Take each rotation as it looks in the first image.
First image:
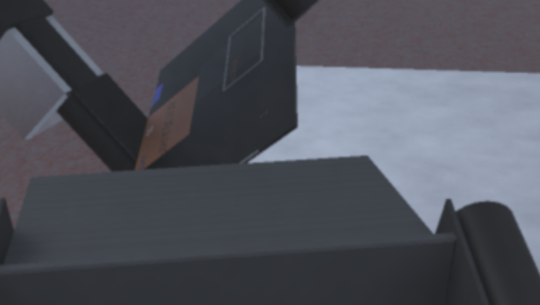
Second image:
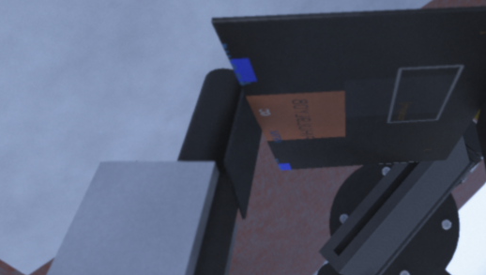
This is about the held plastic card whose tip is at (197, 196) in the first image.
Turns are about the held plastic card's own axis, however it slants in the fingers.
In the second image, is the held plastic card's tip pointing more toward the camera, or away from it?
away
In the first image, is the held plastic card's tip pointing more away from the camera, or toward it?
toward
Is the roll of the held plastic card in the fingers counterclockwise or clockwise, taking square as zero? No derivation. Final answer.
clockwise
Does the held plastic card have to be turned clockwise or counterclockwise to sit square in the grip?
counterclockwise
